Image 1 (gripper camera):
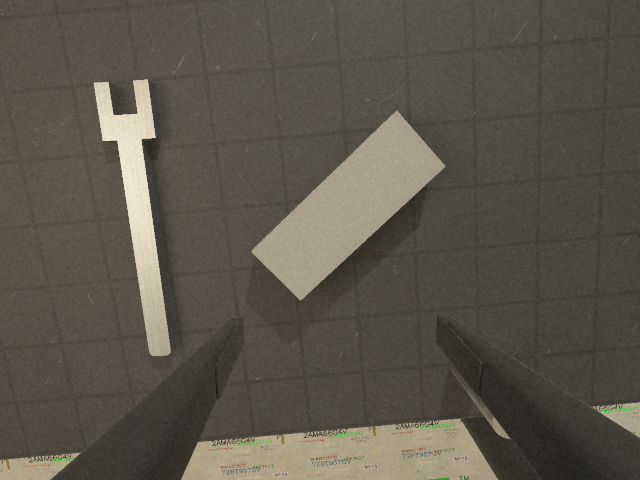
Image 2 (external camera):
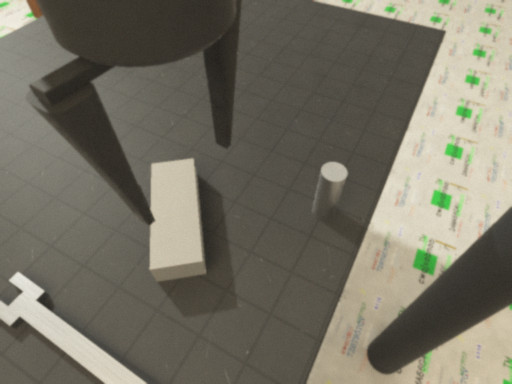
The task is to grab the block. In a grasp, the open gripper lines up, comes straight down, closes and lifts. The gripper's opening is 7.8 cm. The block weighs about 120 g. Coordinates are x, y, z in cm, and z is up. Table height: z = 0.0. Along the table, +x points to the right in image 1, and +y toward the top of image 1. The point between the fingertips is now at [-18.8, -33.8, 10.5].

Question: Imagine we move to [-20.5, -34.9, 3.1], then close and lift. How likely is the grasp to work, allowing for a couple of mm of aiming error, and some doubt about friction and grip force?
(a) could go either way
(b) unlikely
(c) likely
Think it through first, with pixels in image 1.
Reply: Open fingertips: [240, 296] and [366, 295]
Their height above the table: 3.1 cm
Way in: clear.
Between the pads: nothing. They close 0.5 cm short of it.
Answer: b
